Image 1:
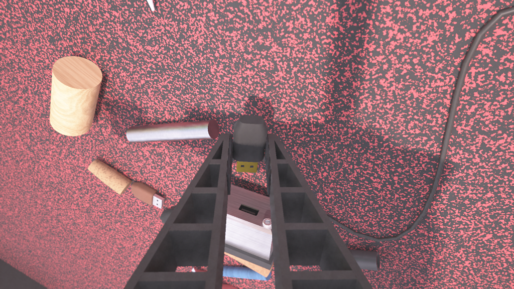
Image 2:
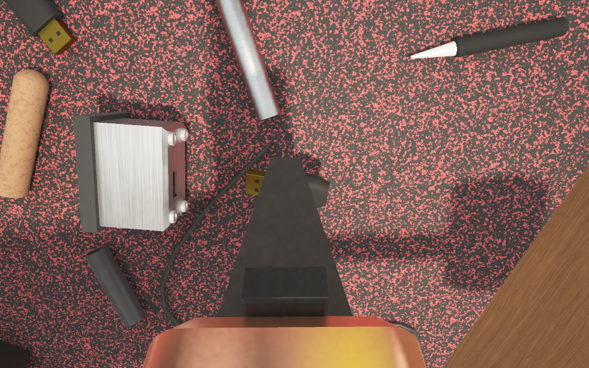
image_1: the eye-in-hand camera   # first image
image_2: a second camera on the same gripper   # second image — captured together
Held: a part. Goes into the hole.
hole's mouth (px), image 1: [248, 209]
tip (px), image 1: [246, 169]
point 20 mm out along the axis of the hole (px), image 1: [250, 189]
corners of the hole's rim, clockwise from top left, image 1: [241, 203], [259, 209], [256, 216], [238, 209]
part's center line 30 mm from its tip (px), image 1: [250, 133]
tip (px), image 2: [246, 181]
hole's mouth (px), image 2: [175, 183]
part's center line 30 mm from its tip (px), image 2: [307, 191]
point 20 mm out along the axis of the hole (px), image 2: [216, 187]
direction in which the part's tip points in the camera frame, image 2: [-0.99, -0.16, 0.06]
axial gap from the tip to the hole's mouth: 34.1 mm
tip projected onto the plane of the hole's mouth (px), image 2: [176, 175]
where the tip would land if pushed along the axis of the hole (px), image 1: [244, 205]
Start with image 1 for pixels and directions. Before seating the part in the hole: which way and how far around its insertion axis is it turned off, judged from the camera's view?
counterclockwise 23°
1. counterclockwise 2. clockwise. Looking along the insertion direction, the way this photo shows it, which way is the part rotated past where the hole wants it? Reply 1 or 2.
1
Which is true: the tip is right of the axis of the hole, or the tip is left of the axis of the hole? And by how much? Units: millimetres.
left, 2.7 mm
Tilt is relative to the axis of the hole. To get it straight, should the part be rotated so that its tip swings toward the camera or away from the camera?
Toward the camera
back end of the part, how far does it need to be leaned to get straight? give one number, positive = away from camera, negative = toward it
+5°
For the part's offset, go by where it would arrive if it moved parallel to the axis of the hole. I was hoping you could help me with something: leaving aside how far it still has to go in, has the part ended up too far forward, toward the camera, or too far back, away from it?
back
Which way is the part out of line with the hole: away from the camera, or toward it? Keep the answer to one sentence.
It is out of line away from the camera.
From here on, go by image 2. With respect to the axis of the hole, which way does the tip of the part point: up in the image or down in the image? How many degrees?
up, 5°
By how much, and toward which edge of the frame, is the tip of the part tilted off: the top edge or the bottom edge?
5° toward the top edge
